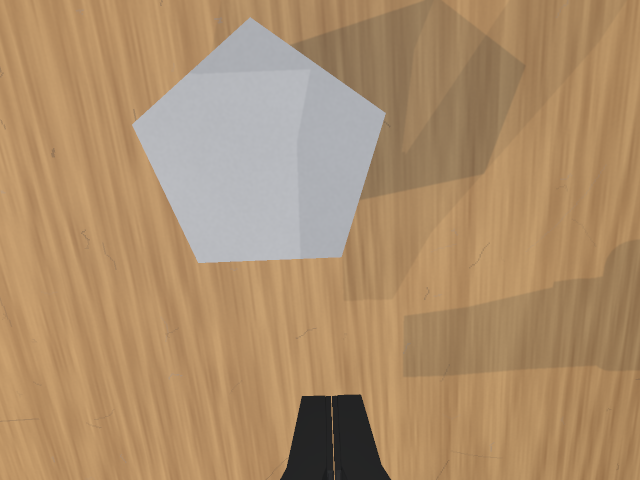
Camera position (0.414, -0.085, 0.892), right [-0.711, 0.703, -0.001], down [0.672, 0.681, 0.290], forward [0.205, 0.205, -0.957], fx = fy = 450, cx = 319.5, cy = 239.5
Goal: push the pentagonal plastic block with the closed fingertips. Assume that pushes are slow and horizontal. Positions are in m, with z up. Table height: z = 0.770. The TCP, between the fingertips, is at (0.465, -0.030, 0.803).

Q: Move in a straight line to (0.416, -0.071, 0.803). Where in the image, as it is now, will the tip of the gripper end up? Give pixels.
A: (367, 163)

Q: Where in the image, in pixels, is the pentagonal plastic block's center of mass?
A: (274, 148)

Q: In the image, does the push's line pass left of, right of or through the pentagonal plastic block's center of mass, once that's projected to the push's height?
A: Right of it

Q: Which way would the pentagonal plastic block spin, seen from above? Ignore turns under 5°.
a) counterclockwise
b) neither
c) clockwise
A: a

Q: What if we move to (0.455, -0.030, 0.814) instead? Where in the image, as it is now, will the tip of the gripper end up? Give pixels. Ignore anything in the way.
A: (369, 437)
